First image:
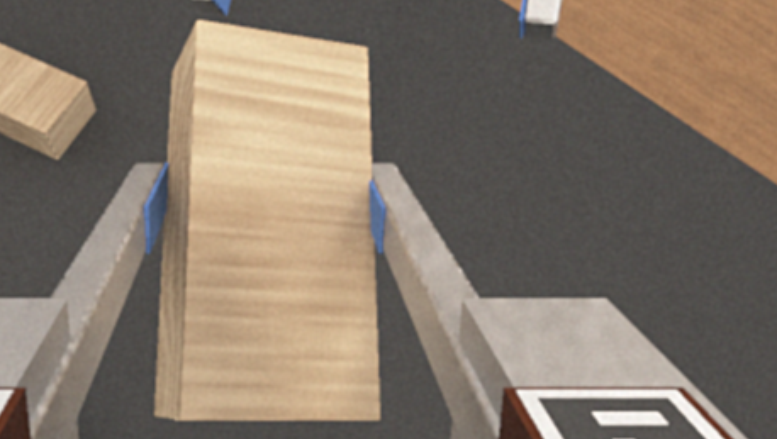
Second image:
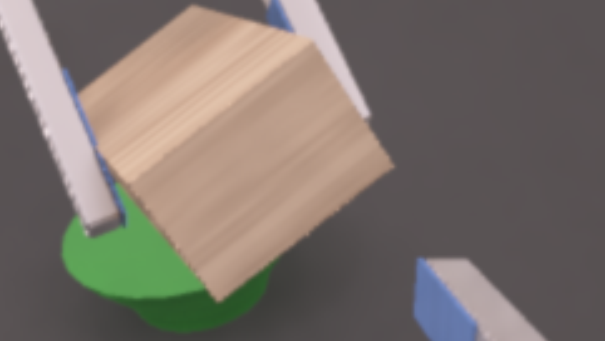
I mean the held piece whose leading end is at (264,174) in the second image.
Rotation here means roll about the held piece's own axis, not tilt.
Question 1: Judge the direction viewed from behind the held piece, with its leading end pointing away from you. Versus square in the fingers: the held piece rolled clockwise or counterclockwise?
clockwise
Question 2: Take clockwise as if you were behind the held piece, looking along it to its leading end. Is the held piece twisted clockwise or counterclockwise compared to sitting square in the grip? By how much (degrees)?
clockwise, 18°
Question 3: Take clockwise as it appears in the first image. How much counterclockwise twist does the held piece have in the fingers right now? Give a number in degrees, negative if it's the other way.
-18
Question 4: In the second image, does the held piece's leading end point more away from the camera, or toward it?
toward
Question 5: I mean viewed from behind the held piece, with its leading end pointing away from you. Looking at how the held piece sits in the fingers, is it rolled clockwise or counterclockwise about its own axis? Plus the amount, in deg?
clockwise, 18°
